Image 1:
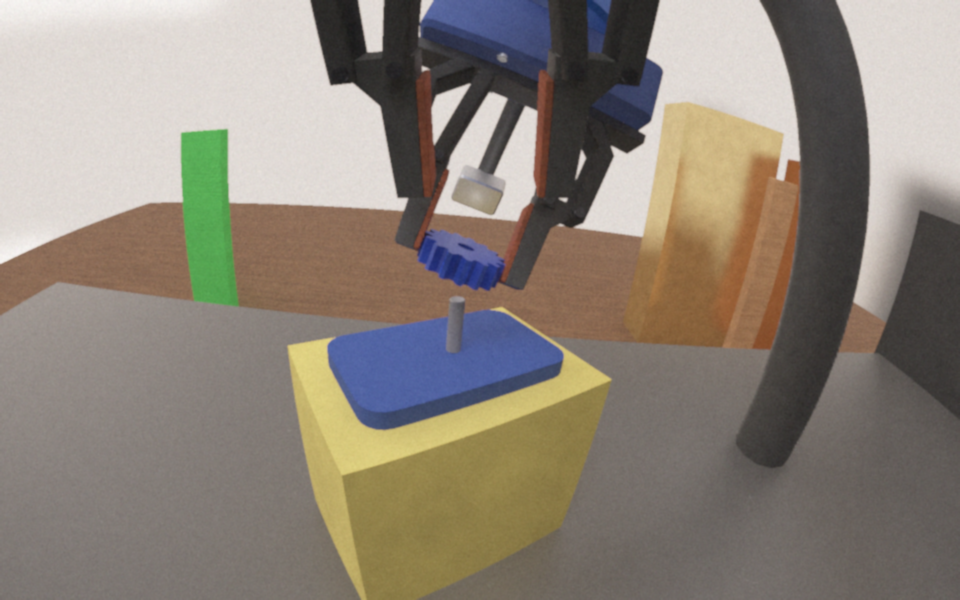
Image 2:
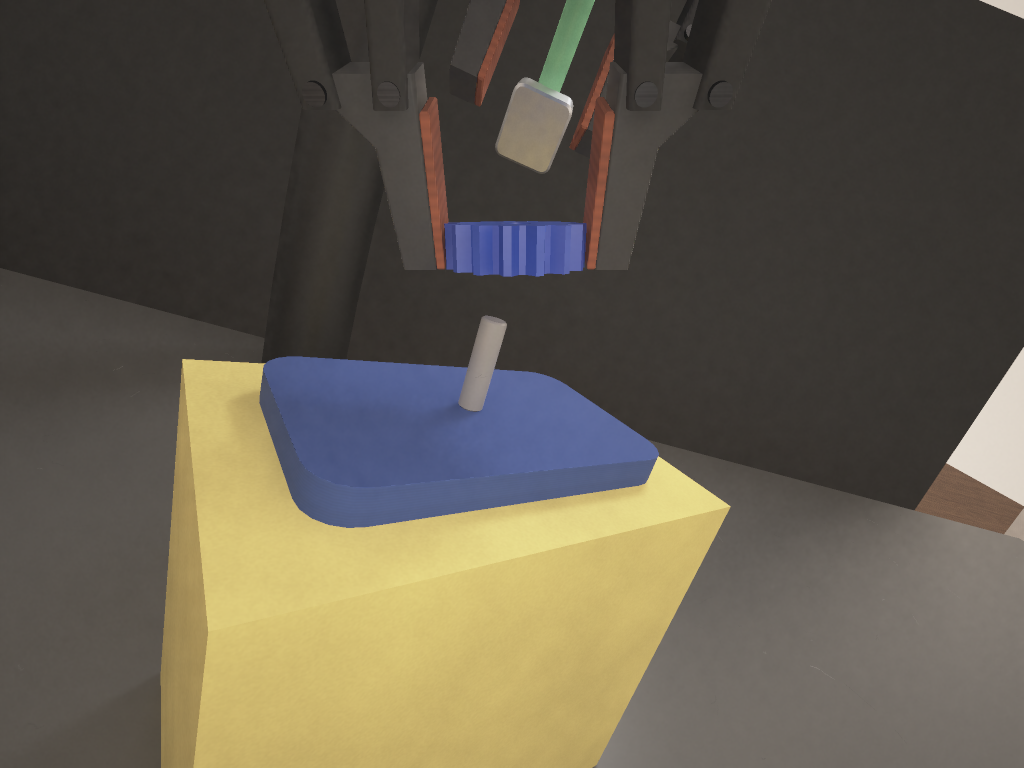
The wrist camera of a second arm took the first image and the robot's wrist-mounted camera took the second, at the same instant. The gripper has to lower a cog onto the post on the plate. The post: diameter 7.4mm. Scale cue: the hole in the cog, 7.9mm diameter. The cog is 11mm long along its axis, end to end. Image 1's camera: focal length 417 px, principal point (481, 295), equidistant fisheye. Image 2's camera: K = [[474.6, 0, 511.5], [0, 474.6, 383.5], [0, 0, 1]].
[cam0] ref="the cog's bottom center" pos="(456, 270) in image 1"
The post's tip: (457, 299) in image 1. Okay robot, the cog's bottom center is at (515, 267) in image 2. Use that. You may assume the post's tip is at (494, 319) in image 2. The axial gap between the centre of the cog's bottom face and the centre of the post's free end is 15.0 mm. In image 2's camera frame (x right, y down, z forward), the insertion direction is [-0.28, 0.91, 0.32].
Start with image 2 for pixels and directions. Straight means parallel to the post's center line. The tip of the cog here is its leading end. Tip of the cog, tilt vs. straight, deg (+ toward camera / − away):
-2°
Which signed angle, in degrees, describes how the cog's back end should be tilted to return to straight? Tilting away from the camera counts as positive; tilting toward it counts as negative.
+2°
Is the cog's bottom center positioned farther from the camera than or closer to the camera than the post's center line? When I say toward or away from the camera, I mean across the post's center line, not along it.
farther
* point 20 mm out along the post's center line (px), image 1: (461, 257)
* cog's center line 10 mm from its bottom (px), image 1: (464, 249)
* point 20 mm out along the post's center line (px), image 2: (515, 247)
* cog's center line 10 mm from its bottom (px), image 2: (515, 228)
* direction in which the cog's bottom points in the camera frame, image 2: [0.00, 0.94, 0.35]
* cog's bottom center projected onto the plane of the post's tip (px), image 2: (500, 319)
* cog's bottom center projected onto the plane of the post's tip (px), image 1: (454, 301)
